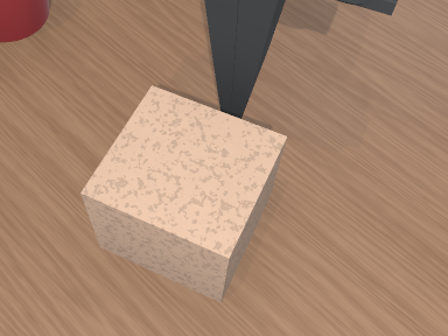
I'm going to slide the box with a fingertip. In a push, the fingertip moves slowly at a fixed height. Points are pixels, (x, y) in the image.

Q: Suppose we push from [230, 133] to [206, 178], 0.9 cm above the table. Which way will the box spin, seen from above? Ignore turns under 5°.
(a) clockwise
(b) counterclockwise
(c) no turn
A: c
